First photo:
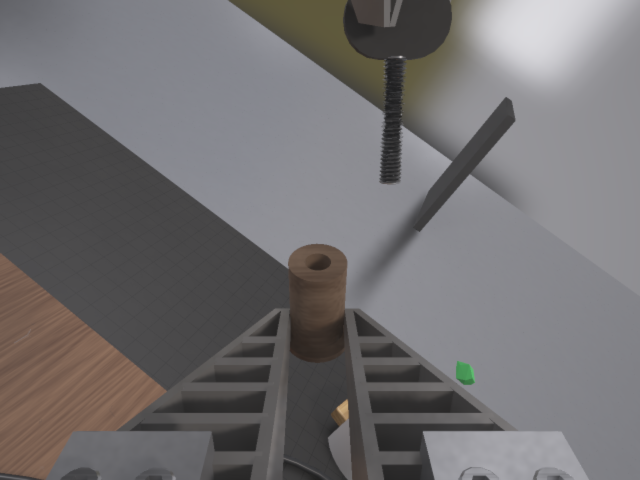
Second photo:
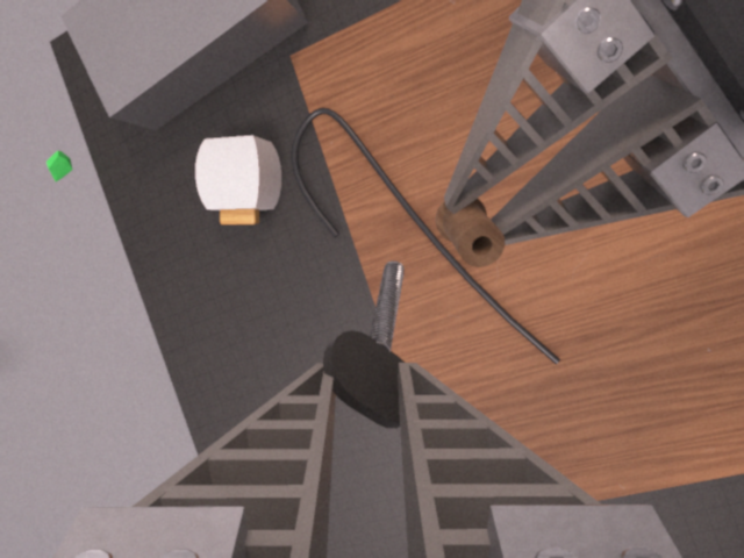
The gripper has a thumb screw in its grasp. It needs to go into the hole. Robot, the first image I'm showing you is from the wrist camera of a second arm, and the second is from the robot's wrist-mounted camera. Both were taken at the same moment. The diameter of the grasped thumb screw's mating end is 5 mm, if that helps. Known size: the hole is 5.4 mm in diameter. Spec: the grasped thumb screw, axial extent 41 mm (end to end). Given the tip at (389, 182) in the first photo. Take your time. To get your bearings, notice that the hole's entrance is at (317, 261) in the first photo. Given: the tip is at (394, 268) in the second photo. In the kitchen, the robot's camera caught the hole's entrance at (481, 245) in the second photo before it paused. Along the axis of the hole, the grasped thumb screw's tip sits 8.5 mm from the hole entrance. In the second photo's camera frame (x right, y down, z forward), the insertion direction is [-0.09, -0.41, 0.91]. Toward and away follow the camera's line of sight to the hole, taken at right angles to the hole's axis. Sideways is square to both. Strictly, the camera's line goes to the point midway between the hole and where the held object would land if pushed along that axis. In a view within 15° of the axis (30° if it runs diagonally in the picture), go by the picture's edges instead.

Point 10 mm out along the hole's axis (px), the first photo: (318, 221)
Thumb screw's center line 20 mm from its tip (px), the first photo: (393, 89)
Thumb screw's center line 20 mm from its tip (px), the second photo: (382, 328)
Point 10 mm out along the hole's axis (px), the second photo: (493, 261)
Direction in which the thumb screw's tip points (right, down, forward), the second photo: [0.16, -0.63, 0.76]
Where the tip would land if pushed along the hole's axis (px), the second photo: (390, 254)
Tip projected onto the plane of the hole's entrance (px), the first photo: (386, 214)

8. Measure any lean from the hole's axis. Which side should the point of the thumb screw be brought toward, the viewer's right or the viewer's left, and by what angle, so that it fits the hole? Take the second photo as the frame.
The viewer's left, 20°

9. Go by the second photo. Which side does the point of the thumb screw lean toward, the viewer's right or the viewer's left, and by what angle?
The viewer's right, 20°

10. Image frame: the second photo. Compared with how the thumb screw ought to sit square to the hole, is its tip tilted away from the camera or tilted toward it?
Toward it

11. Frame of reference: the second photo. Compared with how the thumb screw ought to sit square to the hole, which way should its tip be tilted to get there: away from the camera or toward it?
Away from the camera

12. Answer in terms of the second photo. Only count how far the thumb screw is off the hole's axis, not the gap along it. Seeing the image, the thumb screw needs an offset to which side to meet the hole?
The right

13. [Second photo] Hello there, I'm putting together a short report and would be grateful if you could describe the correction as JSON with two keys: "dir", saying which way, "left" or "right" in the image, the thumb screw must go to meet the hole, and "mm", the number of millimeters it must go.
{"dir": "right", "mm": 21.6}

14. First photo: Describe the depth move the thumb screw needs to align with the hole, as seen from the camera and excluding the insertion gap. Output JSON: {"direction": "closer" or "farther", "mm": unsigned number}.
{"direction": "closer", "mm": 19.2}

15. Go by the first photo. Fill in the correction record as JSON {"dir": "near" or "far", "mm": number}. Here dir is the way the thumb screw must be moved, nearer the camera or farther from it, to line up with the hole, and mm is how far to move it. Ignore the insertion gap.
{"dir": "near", "mm": 19.2}

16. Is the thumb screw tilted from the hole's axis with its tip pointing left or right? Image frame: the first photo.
Right

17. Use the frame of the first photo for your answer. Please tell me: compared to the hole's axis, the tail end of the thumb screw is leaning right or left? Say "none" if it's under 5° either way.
none
